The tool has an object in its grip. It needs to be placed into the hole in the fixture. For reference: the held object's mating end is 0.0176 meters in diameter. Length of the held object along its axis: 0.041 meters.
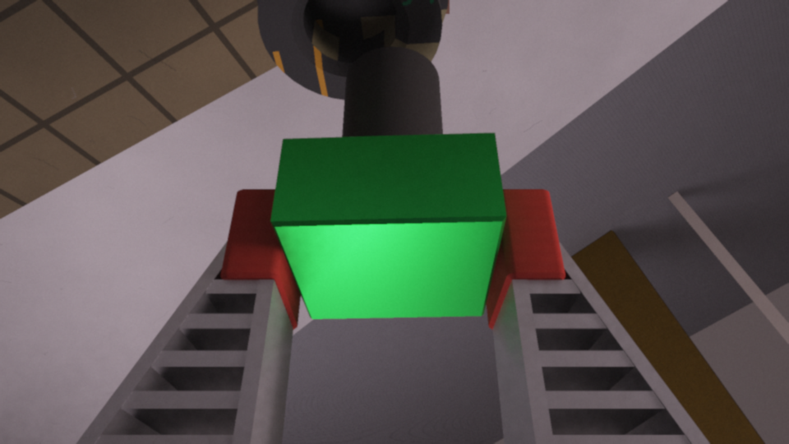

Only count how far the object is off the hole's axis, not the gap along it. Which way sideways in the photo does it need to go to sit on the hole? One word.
left
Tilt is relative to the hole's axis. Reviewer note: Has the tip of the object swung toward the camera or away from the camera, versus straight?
The tip has swung 2.3° toward the camera.
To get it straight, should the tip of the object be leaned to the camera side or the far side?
Lean it 2.3° to the far side.
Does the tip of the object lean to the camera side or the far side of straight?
It leans to the camera side, by 2.3°.
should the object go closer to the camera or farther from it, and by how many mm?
closer to the camera, 6.1 mm
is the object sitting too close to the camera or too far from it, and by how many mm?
too far from the camera, 6.1 mm
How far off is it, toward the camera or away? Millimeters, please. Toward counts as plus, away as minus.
-6.1 mm
